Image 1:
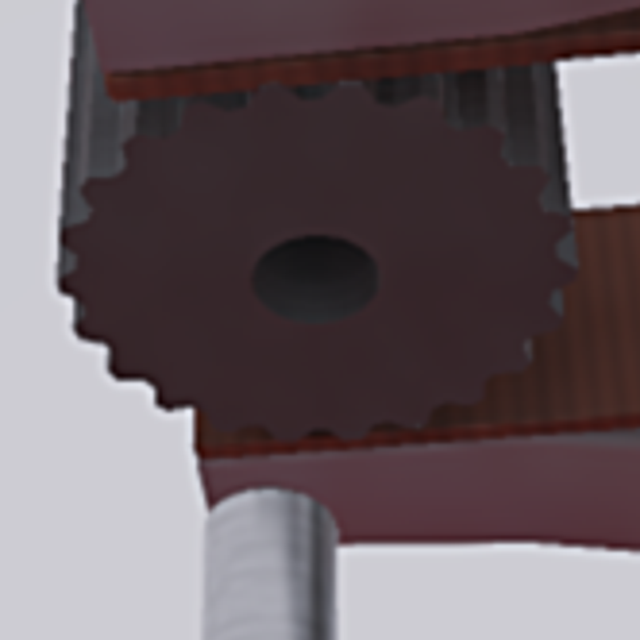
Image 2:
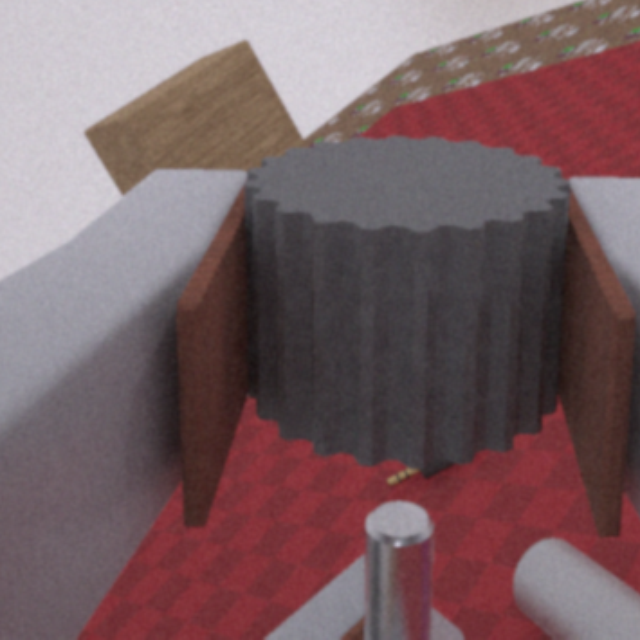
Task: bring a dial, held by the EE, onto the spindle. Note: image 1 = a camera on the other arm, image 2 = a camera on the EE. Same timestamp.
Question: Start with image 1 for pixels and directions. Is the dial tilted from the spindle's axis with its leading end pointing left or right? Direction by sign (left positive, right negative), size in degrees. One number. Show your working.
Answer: Leading end at (316, 280)
10 mm back along its center line: (313, 146)
If it were straight, that would be at (313, 146)
The difference has a component of 0.0 px right
At about 17.9 px/mm, that's 0.0 / 17.9 = 0.0 mm
Its tail end leans asin(0.0 / 10) = 0° that way
Answer: 0
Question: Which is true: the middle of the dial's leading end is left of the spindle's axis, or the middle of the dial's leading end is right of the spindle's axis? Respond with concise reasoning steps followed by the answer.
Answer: Leading end at (316, 280), spindle at (269, 521)
Gap along the axis ≈ 15.7 mm
Pushed straight on, it lands at (319, 518)
Its miss has a component of 49.9 px right
Scale that way ≈ 20.25 px/mm
Offset = 49.9 / 20.25 = 2.5 mm
Answer: right
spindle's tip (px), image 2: (399, 518)
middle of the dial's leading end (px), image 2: (403, 380)
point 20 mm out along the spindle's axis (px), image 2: (403, 324)
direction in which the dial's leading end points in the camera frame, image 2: [-0.02, 0.98, 0.21]
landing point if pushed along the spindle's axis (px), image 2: (400, 535)
